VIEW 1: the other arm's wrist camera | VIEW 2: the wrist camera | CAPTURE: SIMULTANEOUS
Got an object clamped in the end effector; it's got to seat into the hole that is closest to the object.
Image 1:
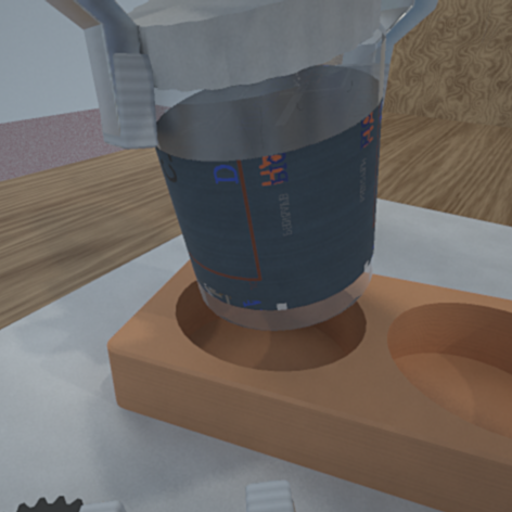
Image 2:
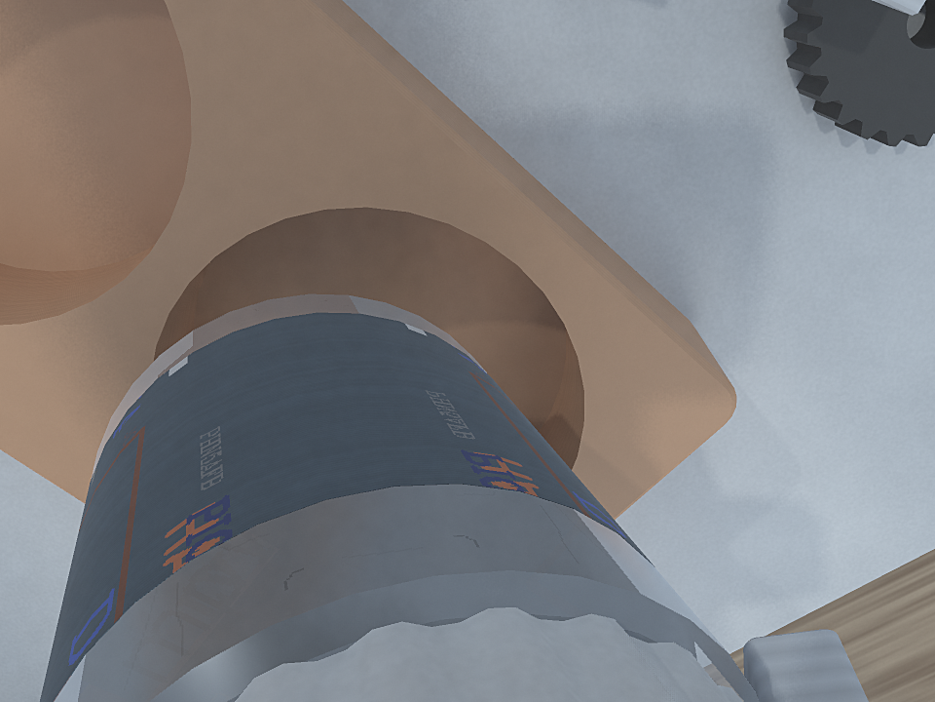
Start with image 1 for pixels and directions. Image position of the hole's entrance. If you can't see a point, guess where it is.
(269, 308)

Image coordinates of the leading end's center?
(283, 272)

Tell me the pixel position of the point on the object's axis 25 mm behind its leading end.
(275, 213)

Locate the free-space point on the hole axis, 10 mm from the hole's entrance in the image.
(272, 285)

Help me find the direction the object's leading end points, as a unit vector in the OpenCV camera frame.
[0.20, 0.69, 0.70]

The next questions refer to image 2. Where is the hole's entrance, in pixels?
(369, 418)

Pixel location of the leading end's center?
(315, 488)

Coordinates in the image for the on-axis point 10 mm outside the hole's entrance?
(363, 451)

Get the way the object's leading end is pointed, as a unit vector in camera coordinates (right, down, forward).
[-0.28, -0.33, 0.90]

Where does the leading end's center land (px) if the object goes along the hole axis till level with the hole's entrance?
(324, 453)

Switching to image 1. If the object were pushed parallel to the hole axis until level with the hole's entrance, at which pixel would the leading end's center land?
(280, 296)

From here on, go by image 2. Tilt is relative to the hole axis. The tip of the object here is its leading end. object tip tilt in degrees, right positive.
-14

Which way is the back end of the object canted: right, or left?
It's canted right.

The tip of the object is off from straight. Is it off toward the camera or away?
away

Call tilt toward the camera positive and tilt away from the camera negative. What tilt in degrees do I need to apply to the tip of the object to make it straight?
+8°

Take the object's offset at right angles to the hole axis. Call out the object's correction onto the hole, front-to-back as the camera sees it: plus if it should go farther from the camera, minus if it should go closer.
-8.0 mm

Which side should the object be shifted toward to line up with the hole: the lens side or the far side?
the lens side
